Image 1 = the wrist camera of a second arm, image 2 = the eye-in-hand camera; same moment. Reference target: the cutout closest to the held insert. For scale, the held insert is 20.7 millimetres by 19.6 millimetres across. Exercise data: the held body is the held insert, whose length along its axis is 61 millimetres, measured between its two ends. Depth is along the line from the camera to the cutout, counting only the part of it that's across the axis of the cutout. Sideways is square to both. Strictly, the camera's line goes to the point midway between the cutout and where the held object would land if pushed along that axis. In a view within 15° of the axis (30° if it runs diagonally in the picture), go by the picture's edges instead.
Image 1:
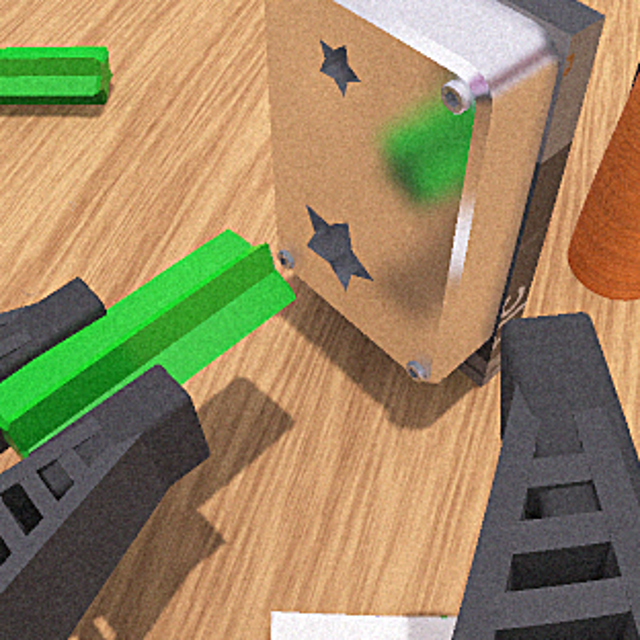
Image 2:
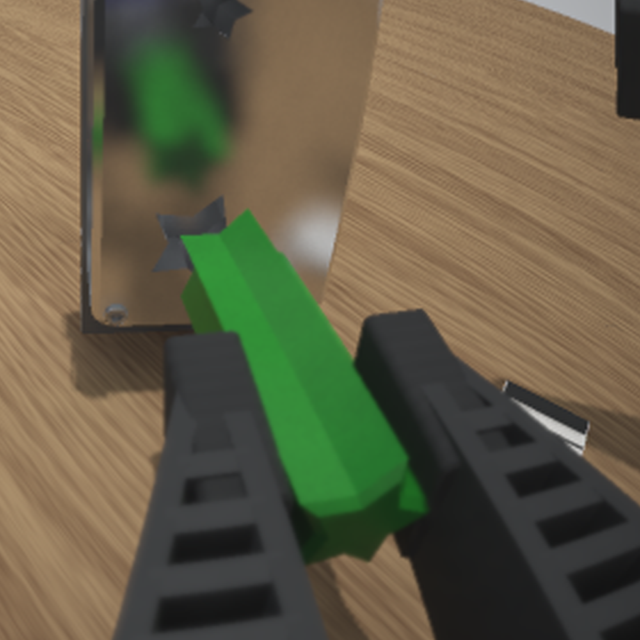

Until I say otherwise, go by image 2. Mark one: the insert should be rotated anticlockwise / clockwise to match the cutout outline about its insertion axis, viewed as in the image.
clockwise

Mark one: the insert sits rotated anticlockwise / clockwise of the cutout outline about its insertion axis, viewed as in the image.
anticlockwise

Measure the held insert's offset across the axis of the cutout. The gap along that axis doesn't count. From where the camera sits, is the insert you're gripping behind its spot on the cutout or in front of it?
In front

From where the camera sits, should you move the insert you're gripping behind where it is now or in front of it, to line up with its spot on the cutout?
Behind

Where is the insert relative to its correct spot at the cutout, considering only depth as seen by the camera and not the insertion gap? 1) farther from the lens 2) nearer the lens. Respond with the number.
2

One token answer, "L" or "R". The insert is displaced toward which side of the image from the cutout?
R

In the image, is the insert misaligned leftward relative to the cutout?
No

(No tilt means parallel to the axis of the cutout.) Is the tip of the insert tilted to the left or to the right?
The tip is tilted to the left.

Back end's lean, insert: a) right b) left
a

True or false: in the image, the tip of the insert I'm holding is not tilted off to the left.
False
